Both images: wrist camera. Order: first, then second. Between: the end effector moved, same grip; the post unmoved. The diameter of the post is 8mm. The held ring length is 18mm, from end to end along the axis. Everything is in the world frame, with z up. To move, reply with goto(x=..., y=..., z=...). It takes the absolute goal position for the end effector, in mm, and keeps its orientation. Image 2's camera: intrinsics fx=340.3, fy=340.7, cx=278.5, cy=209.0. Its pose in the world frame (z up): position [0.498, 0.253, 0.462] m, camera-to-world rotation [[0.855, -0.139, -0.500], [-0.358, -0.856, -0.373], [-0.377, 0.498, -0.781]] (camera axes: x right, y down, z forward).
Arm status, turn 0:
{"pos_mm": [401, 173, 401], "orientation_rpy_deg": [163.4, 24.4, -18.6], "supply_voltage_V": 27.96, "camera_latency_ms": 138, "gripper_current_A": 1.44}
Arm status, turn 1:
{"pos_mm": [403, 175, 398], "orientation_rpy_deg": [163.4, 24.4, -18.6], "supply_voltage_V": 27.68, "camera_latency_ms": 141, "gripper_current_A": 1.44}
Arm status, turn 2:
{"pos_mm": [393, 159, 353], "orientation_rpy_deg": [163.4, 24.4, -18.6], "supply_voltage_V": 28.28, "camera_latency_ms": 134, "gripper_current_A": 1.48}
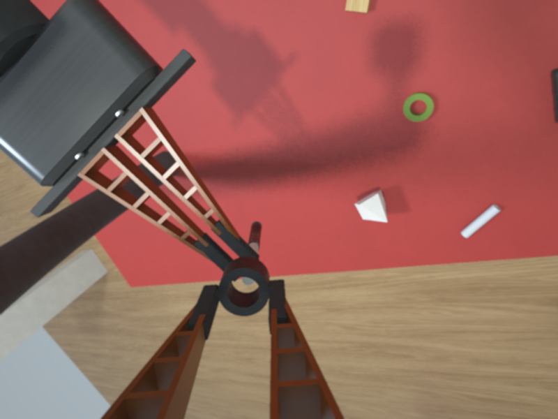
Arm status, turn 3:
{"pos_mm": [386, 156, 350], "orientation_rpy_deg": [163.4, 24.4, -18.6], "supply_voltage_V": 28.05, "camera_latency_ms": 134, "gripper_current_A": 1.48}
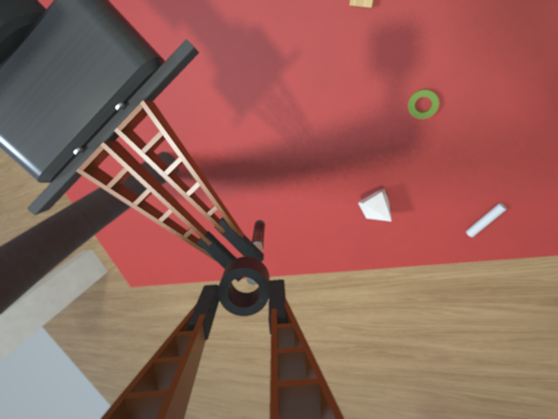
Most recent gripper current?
1.48 A
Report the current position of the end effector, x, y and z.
[386, 156, 350]
